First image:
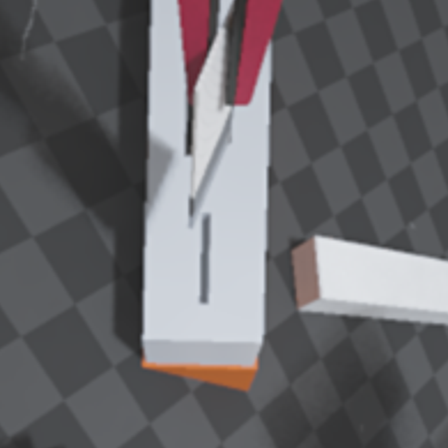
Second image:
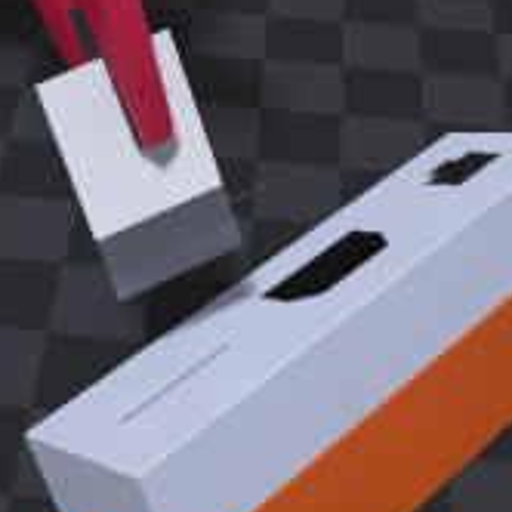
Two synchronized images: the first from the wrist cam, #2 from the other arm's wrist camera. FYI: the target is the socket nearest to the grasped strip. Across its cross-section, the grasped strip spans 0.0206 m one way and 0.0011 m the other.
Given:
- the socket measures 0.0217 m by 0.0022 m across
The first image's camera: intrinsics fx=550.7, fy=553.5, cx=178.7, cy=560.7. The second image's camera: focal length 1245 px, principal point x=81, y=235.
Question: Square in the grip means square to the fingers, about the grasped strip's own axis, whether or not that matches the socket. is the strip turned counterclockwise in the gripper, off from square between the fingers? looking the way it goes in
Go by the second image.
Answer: no
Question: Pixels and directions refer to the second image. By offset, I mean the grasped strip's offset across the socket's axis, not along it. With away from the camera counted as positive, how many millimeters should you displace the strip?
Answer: -4.3 mm
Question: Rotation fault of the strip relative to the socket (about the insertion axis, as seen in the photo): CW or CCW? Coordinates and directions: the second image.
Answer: CW
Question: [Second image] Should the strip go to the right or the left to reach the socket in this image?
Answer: The left
